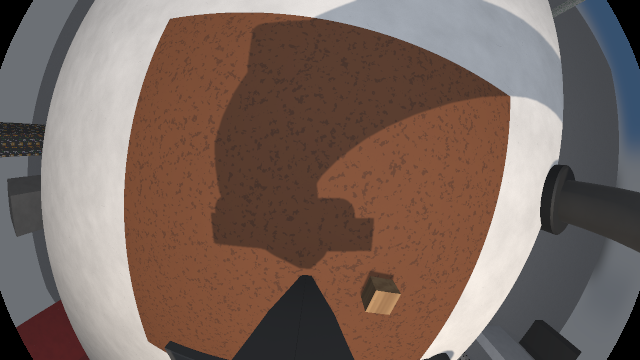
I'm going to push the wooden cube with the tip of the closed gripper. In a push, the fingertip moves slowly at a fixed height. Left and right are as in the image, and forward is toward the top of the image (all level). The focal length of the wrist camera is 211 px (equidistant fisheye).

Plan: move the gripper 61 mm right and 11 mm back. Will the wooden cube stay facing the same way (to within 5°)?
No.

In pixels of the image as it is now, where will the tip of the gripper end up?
(384, 285)

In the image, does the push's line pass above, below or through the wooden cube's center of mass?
Above it

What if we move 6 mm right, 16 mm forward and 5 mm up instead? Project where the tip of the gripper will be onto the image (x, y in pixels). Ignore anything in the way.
(314, 262)
